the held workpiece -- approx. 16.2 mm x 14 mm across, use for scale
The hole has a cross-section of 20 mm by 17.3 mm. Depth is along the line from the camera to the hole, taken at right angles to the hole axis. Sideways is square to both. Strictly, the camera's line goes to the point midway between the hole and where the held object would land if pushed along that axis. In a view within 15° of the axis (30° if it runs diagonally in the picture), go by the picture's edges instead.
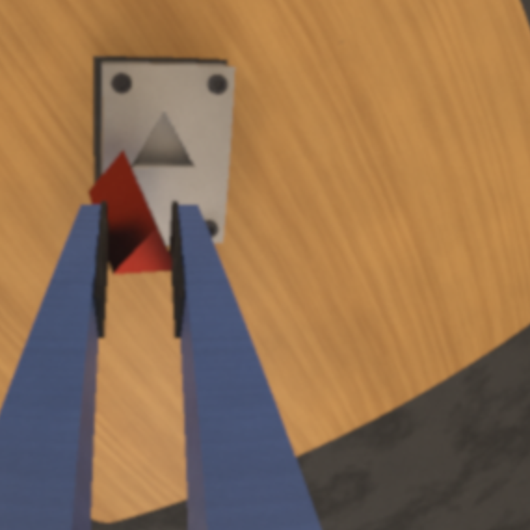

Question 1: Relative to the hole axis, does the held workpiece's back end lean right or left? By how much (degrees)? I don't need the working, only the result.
1° right
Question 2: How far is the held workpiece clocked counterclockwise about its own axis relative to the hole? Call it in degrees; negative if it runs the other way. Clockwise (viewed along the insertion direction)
-6
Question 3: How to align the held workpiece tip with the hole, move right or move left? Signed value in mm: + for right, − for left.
15.7
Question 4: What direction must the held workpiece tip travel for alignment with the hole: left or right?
right
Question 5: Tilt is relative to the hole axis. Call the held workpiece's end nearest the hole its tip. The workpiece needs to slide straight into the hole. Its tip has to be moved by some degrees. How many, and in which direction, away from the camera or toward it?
20 degrees, away from the camera.
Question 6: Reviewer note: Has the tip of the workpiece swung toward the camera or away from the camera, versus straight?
The tip has swung 20° toward the camera.
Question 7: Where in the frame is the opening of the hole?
[163, 148]
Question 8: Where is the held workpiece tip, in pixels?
[118, 177]
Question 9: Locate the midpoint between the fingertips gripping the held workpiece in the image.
[139, 223]
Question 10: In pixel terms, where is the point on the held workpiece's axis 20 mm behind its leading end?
[135, 222]
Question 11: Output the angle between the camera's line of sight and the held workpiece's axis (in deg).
37
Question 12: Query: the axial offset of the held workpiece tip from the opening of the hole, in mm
13.2
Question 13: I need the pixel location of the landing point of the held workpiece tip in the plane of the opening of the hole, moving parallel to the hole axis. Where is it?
[115, 165]
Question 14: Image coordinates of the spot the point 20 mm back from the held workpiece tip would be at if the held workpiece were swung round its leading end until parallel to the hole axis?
[124, 202]
